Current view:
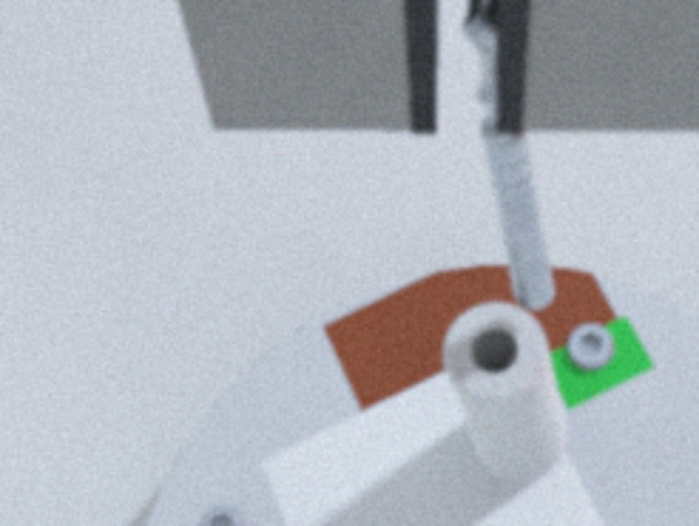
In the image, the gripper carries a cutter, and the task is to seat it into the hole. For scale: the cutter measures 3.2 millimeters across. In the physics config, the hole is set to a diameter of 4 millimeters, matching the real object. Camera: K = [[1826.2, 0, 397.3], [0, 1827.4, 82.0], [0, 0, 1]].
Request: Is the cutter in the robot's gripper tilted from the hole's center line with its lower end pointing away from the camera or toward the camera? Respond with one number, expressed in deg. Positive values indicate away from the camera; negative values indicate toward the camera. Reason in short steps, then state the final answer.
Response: If it were straight, the cutter would be seen about 21° from end-on
It's seen about 26° from end-on
Its top leans 26 - 21 = 5° away from the camera, so its lower end points toward the camera
=> -5
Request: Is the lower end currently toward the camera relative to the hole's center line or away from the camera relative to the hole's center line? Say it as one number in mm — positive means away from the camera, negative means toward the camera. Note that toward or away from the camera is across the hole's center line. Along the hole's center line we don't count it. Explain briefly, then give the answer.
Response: Lower end at (534, 293), hole at (494, 350)
Gap along the axis ≈ 4.0 mm
Pushed straight in, it lands at (538, 310)
Its miss has a component of 27.6 px away from the camera
Scale that way ≈ 11.37 px/mm
Offset = 27.6 / 11.37 = 2.4 mm
=> 2.4
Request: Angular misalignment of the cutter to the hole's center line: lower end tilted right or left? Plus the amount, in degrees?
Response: left, 1 degree
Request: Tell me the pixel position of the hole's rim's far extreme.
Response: (488, 329)
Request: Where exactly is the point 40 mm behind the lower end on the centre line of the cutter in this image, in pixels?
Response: (483, 22)
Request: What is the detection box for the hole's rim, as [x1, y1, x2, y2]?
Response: [470, 328, 518, 373]
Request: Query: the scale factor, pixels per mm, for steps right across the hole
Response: 12.0
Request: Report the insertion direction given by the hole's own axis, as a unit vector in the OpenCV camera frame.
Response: [0.15, 0.46, 0.88]
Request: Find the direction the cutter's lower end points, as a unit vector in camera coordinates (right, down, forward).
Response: [0.14, 0.53, 0.84]
